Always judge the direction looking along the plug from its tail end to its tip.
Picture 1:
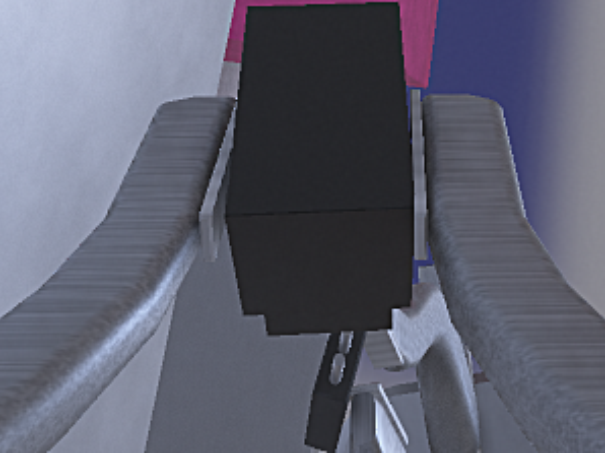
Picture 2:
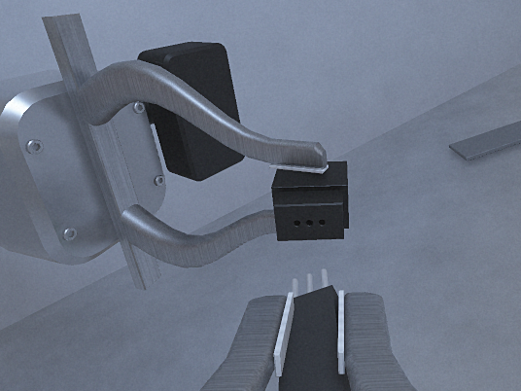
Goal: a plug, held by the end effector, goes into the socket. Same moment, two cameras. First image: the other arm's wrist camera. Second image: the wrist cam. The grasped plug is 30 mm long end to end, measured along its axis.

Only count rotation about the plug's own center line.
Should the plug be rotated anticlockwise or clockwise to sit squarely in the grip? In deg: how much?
17° clockwise
